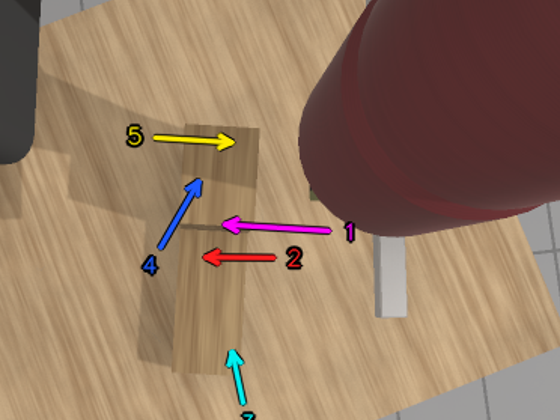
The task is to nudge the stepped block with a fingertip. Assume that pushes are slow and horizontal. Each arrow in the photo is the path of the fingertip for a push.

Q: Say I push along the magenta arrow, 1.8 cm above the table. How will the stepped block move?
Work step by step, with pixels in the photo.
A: The push goes from (328, 230) to (225, 224).
In the photo, it goes mostly left.
The center of mass is at (214, 224).
The push's line passes through the center of mass.
Pushing left, through the center of mass, slides it with almost no turn.
Answer: It slides along with almost no turn.
